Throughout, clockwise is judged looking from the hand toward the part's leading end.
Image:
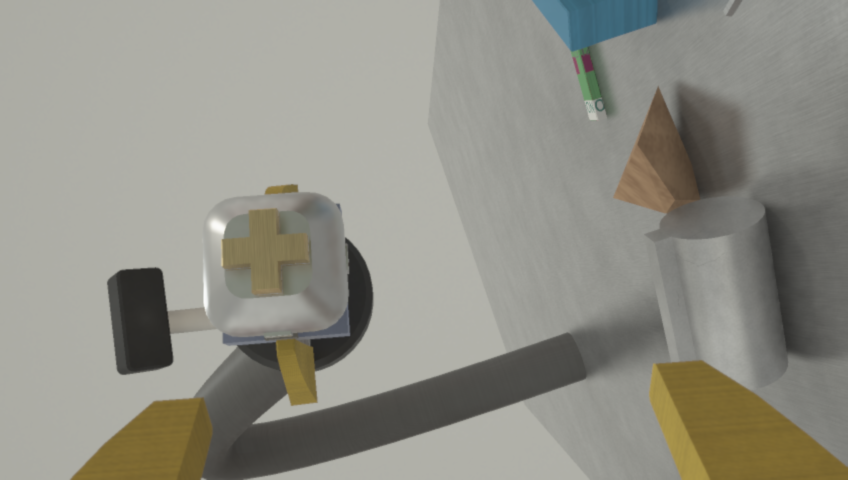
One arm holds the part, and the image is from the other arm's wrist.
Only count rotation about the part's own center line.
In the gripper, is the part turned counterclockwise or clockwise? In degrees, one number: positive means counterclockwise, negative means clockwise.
2
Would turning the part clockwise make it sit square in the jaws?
Yes
